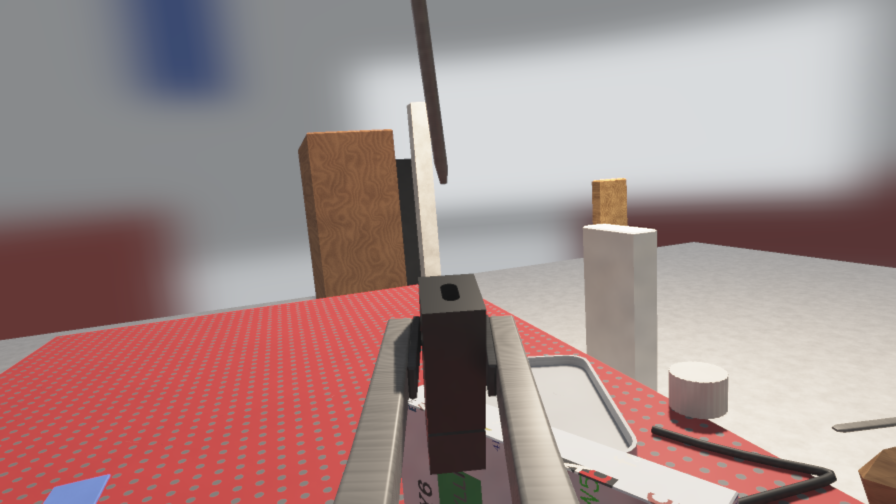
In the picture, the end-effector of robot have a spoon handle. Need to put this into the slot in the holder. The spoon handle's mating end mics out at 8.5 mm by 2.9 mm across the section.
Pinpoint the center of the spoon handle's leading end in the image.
(443, 181)
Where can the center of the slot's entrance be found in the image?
(449, 292)
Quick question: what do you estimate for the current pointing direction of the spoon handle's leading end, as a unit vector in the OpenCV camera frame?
[0.12, 0.88, 0.46]
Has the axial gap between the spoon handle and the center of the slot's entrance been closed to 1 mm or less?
no
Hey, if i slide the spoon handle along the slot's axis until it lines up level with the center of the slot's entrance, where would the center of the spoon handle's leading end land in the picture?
(446, 284)
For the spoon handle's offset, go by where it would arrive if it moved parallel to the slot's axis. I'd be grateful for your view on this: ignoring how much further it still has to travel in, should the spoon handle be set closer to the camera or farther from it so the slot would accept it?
closer
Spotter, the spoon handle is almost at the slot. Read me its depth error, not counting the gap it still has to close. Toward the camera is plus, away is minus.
-4 mm
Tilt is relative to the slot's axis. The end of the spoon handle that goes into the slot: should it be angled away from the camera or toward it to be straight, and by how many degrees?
Toward the camera, 4.5°
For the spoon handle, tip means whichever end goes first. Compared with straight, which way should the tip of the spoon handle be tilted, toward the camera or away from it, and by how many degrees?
Toward the camera, 4.5°
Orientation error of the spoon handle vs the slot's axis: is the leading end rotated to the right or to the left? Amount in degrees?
5.9 degrees right
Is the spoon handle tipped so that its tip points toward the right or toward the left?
Its tip points toward the right.
